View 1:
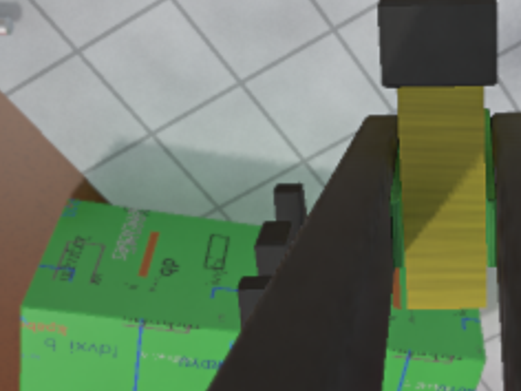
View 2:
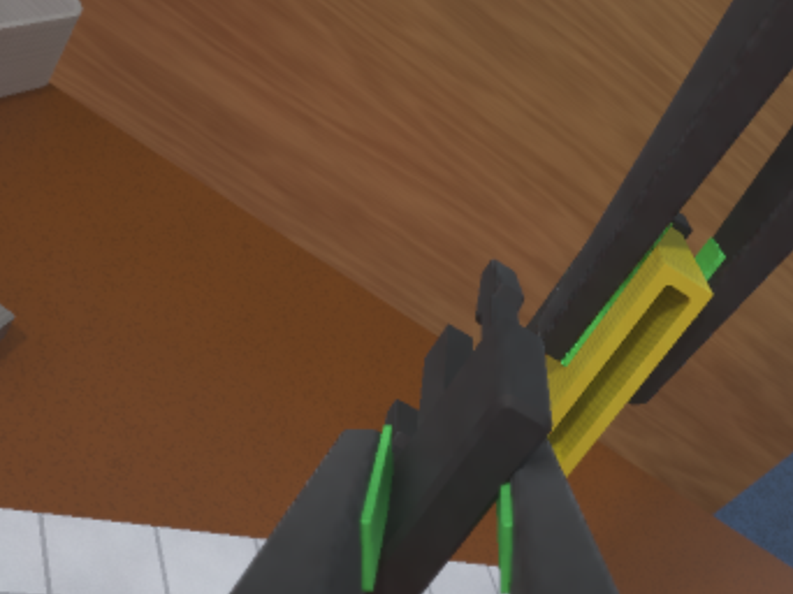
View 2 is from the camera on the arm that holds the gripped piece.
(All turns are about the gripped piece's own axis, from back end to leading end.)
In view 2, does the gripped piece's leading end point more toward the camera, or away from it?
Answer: away

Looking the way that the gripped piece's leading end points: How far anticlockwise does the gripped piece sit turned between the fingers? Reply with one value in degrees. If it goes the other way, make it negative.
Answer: -32
